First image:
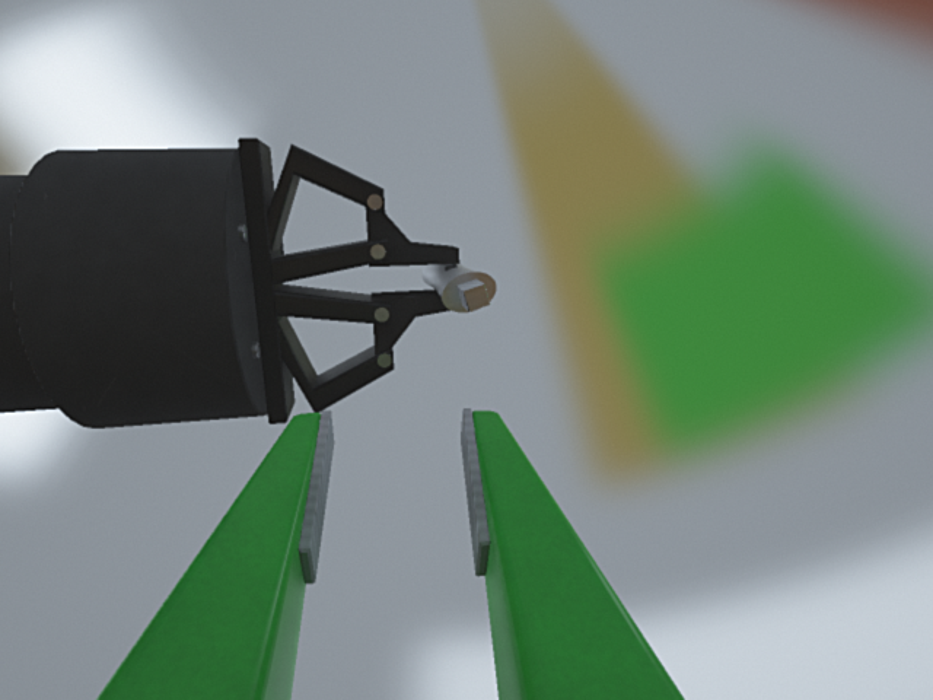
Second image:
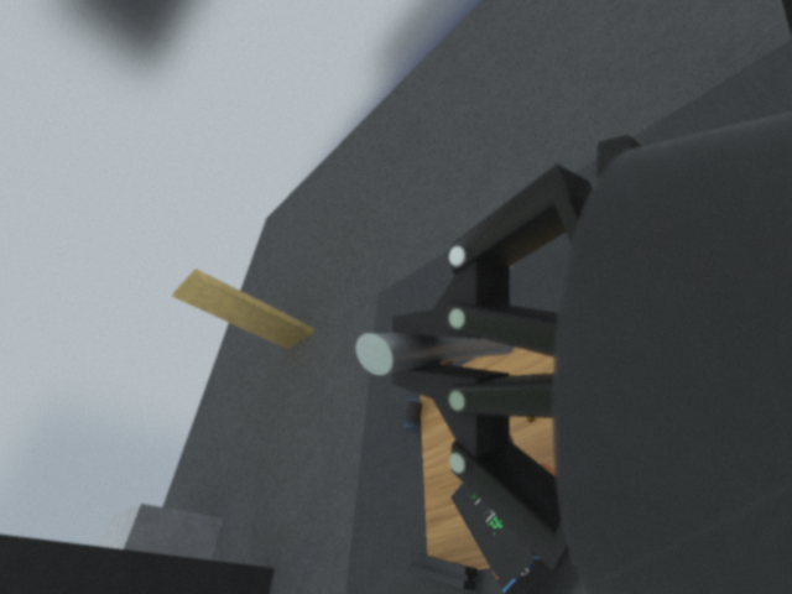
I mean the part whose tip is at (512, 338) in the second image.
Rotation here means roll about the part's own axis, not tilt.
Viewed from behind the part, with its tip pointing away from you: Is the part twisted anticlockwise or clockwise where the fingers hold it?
clockwise

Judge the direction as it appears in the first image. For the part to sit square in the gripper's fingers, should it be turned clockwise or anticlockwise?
clockwise

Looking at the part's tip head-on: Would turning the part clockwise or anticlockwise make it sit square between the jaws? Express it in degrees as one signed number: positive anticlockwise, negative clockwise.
-16

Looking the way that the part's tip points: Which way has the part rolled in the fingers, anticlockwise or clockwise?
clockwise

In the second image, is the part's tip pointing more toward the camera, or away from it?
away

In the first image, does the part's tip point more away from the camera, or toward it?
toward
